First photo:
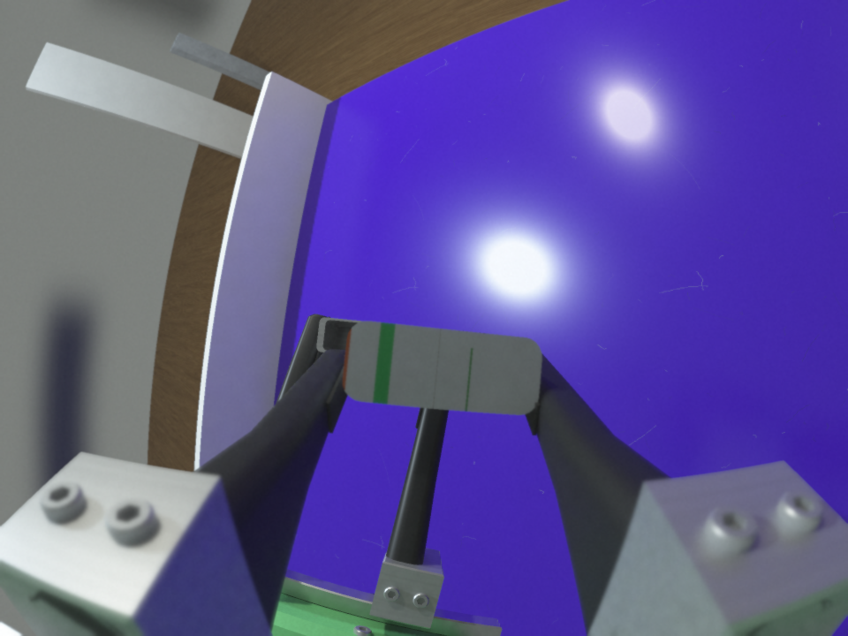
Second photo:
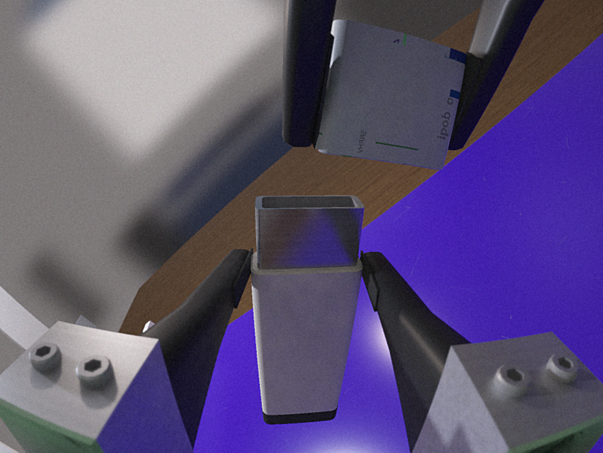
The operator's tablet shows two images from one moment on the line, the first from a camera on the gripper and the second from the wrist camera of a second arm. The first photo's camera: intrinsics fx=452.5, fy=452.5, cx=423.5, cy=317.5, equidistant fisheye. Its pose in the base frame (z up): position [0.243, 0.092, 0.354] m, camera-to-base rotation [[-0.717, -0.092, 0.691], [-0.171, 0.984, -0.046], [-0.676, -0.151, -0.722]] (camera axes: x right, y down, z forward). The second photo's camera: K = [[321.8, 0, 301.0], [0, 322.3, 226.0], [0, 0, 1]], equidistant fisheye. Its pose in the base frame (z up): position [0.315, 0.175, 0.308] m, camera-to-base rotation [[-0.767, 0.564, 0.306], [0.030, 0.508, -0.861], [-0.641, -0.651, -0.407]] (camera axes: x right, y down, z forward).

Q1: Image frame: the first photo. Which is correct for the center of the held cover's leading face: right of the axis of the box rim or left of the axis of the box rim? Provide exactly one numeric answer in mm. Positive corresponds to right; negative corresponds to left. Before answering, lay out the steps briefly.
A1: Leading end at [428, 369], box rim at [371, 339]
Gap along the axis ≈ 15.3 mm
Pushed straight on, it lands at [428, 369]
Its miss has a component of 57.6 px right
Scale that way ≈ 3.71 px/mm
Offset = 57.6 / 3.71 = 15.5 mm
Answer: +15.5

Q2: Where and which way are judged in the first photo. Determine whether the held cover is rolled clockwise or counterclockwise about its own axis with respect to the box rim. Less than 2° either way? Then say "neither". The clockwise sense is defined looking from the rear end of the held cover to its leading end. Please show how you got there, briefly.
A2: Across its leading end, its midline runs from [425, 397] to [431, 340]
Matched to the box rim, that would run from [425, 397] to [431, 340]
So it's rolled about 0°
Answer: neither

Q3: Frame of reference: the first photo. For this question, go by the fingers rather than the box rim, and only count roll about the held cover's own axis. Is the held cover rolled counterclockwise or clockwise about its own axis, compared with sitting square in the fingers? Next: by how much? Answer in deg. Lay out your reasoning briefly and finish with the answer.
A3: Across its leading end, its midline runs from [425, 397] to [431, 340]
Square in the fingers, that would run from [428, 398] to [428, 340]
So it's rolled about 5° clockwise
Answer: 5° clockwise

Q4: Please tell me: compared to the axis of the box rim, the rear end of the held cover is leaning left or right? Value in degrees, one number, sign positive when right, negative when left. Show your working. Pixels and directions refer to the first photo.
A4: Leading end at [428, 369]
30 mm back along its center line: [445, 369]
If it were straight, that would be at [427, 367]
The difference has a component of 17.3 px right
At about 5.95 px/mm, that's 17.3 / 5.95 = 2.9 mm
Its rear end leans asin(2.9 / 30) = 6° that way, so its leading end points left
Answer: +6

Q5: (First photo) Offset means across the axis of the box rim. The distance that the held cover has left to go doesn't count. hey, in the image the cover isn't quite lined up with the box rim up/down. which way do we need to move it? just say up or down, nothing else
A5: up

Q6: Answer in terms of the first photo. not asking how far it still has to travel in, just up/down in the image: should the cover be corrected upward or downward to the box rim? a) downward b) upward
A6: b
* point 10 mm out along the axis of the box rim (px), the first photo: [365, 336]
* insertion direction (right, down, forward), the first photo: [0.01, 0.12, 0.99]
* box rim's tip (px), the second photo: [309, 201]
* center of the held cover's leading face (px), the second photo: [378, 155]
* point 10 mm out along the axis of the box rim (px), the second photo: [310, 167]
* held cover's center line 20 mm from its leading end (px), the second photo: [393, 77]
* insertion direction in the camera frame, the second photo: [-0.03, 0.90, 0.44]
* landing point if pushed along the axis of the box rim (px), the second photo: [372, 210]
